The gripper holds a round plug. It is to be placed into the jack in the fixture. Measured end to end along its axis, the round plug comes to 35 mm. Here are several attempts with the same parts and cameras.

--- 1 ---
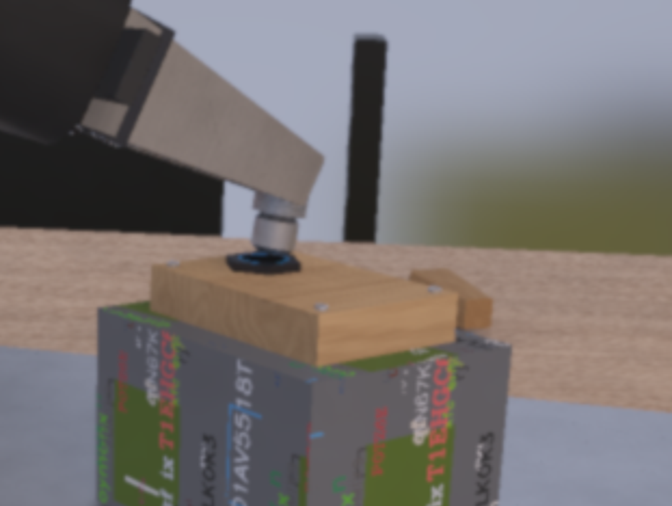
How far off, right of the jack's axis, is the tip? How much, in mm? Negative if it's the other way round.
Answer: 3
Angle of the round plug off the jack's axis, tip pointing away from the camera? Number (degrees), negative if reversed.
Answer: -4
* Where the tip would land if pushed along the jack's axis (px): (271, 259)

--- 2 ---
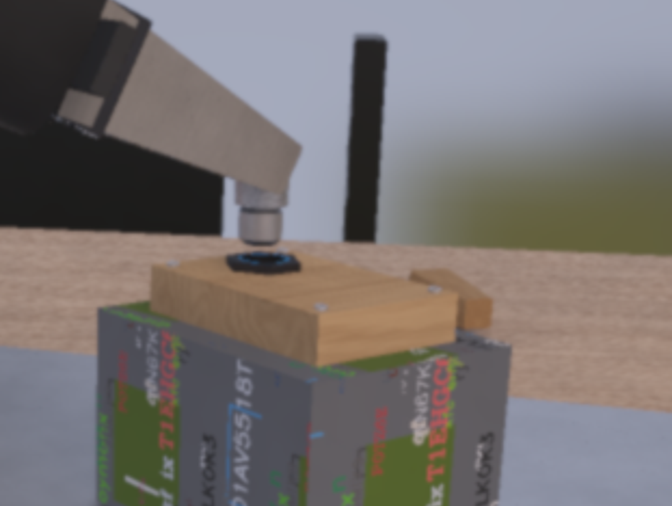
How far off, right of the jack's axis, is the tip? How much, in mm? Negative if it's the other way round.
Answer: -2
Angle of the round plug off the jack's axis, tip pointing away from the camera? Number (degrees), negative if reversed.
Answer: 0
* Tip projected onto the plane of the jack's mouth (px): (259, 257)
